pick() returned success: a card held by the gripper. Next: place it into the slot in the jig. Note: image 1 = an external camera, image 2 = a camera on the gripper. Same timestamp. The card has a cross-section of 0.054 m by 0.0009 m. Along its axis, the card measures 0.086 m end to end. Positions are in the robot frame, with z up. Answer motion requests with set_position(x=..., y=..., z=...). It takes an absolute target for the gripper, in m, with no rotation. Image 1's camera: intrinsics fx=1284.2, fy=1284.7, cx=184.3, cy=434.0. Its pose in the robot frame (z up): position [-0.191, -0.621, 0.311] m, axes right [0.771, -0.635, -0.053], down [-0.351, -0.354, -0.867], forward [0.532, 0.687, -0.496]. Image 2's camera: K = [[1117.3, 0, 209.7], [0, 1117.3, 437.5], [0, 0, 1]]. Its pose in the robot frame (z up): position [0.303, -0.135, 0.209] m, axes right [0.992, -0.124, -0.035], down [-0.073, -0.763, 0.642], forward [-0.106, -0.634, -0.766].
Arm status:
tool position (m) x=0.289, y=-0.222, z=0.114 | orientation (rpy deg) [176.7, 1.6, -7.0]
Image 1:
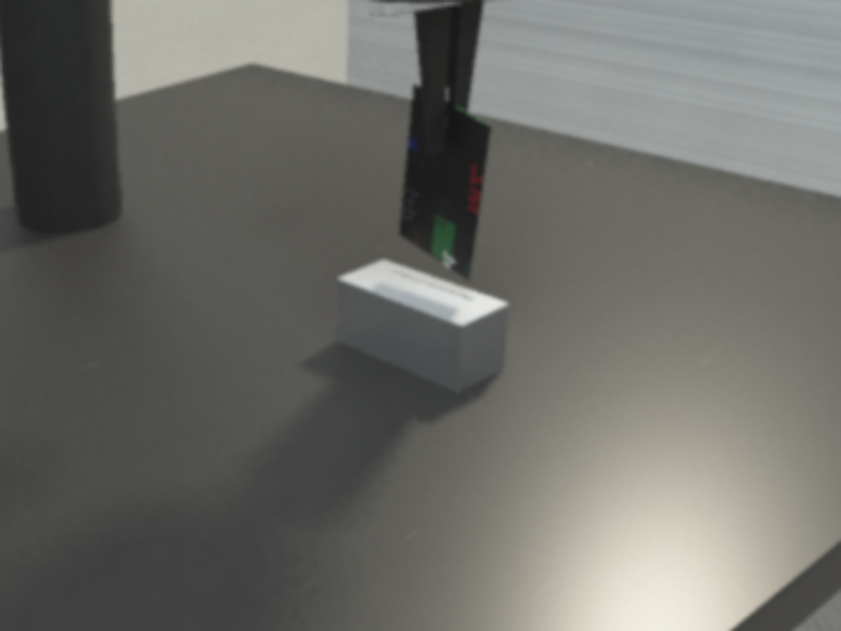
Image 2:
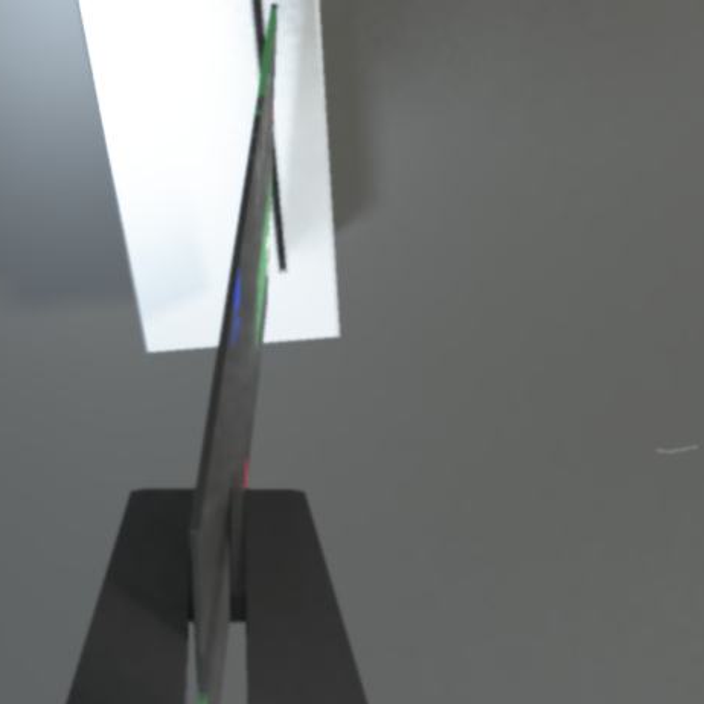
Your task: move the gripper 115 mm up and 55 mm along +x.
set_position(x=0.344, y=-0.222, z=0.229)

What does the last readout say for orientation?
[176.7, 1.6, -7.0]
